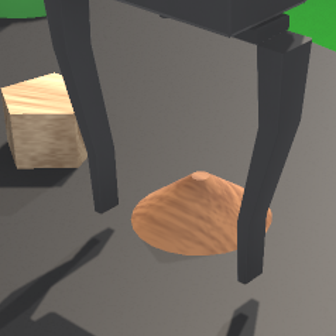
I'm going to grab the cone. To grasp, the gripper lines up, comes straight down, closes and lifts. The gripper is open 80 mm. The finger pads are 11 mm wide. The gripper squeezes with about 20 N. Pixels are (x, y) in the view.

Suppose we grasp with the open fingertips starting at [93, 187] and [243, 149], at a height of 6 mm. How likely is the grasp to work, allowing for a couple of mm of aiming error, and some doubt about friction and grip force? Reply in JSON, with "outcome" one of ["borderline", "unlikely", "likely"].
{"outcome": "unlikely"}
